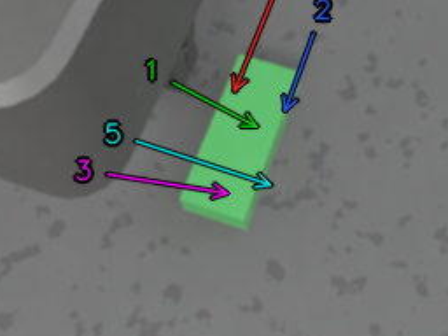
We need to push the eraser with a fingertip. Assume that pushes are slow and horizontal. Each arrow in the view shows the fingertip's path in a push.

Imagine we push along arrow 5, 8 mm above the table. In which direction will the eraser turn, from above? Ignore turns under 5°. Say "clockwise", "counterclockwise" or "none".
counterclockwise
